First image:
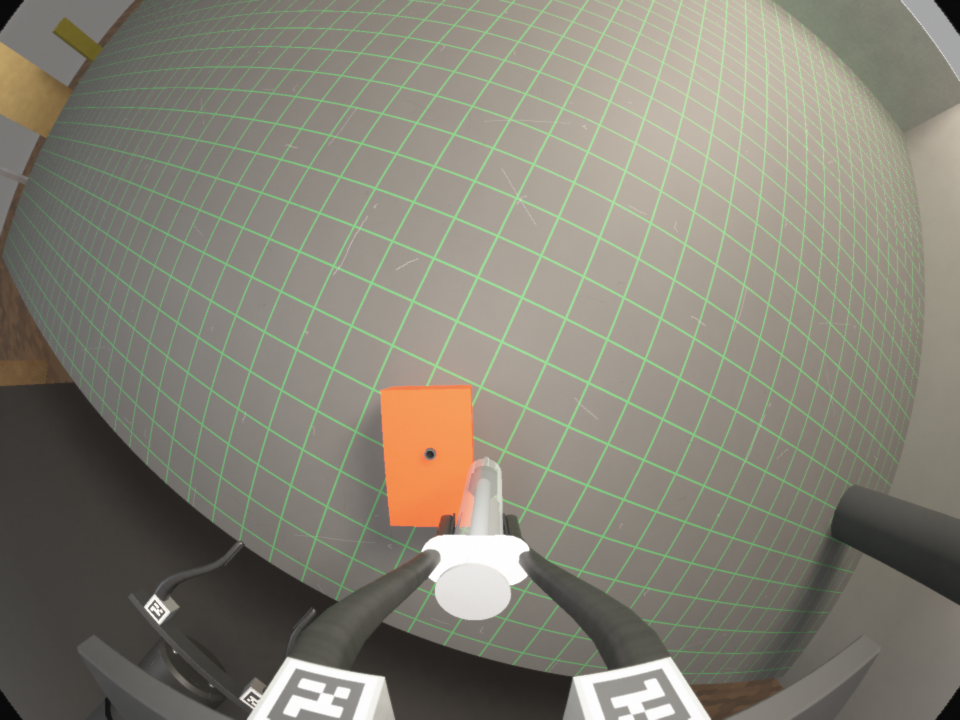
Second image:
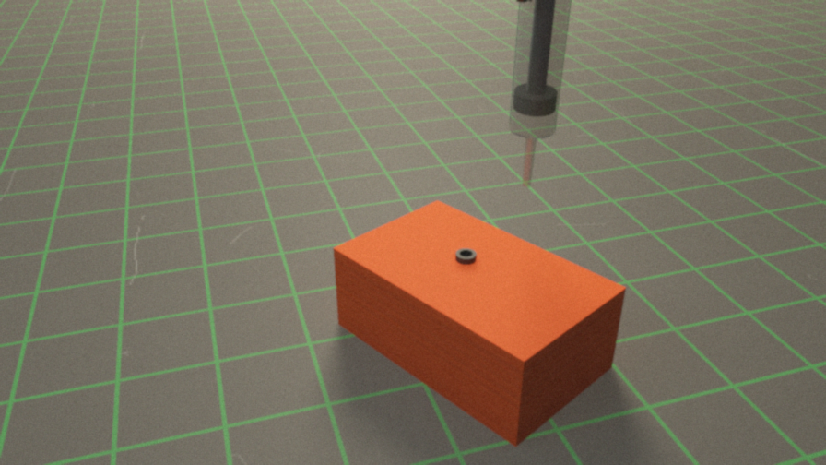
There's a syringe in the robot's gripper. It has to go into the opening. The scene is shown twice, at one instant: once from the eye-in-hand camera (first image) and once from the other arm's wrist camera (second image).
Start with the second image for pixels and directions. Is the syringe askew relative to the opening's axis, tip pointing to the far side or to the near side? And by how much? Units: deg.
far side, 4.2°

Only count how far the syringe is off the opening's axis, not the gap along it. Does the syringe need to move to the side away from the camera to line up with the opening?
No

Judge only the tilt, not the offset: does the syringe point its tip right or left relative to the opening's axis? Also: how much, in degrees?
left, 0.6°

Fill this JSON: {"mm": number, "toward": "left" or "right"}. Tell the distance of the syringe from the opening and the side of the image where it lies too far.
{"mm": 20.0, "toward": "right"}

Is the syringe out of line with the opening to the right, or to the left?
right
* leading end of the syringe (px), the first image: (486, 459)
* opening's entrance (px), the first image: (430, 454)
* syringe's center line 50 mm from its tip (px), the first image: (482, 497)
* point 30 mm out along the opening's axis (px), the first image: (422, 469)
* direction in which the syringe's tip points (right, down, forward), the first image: [0.05, -0.06, 1.00]
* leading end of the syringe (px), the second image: (526, 184)
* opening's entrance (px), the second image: (466, 253)
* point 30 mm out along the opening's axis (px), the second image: (469, 176)
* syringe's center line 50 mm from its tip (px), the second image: (539, 54)
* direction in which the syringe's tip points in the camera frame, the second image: [0.00, 0.83, 0.56]
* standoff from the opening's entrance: 15.3 mm
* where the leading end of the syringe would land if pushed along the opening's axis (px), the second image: (523, 221)
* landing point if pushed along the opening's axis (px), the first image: (485, 452)

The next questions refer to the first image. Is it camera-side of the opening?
Yes.

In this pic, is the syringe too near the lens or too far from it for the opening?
Too near
